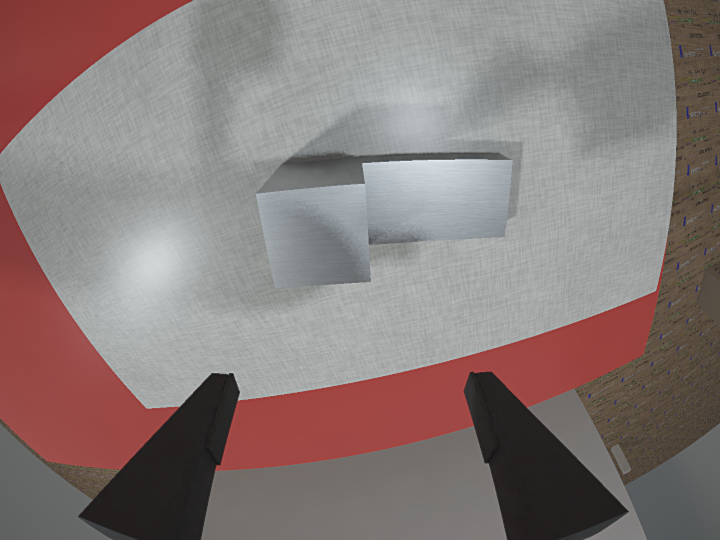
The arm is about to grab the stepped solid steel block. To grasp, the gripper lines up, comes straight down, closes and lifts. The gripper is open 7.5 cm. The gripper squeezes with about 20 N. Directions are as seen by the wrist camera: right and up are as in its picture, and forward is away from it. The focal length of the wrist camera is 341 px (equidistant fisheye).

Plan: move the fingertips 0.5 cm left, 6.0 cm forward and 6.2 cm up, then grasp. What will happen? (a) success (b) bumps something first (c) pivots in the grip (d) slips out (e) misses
a

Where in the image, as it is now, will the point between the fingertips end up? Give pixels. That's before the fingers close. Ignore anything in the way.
(344, 218)

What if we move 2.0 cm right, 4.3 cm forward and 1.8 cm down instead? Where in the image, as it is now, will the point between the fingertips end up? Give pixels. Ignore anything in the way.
(399, 390)

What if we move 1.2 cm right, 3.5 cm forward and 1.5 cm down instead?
(382, 392)

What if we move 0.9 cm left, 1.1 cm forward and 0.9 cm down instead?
(326, 399)

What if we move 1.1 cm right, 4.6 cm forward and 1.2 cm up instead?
(379, 324)
